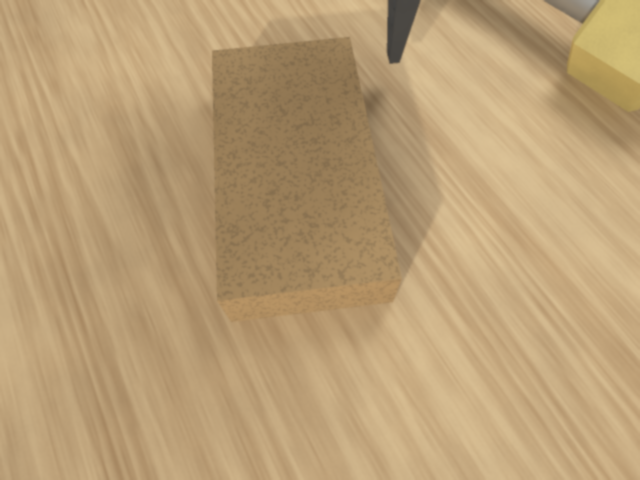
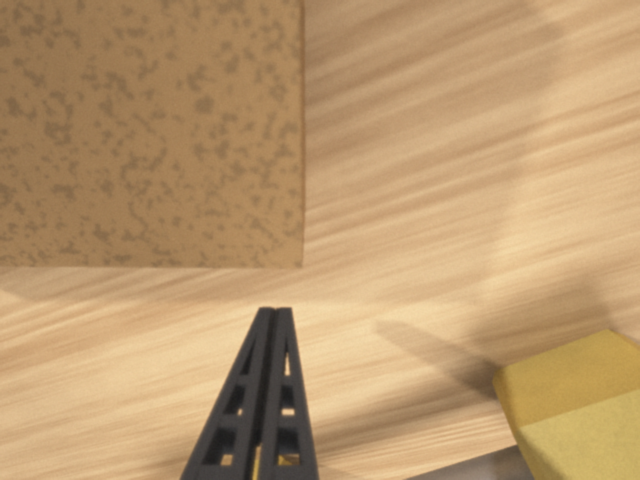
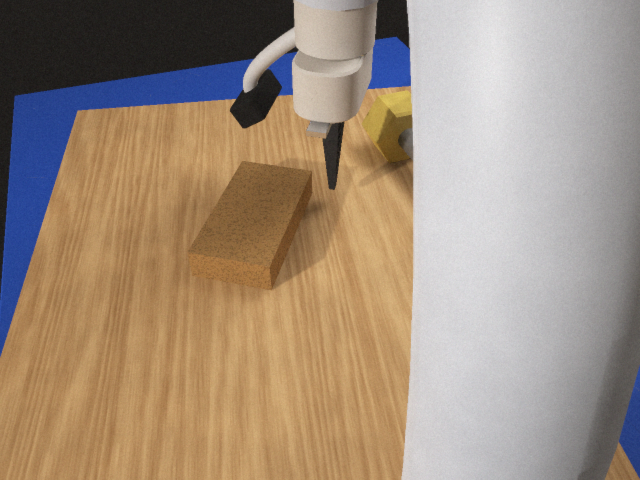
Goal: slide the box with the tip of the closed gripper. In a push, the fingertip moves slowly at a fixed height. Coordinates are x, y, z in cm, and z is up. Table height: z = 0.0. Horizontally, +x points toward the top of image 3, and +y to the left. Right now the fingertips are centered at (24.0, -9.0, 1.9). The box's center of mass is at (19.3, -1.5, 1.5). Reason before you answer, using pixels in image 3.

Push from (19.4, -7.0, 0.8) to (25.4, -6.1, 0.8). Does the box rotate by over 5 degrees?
Center of mass: (255, 220)
Path: (313, 224) to (305, 186)
Looking along the push, its line passes 5.5 cm right of the center of mass.
Pushing on the right turns it counterclockwise.
Answer: Yes.
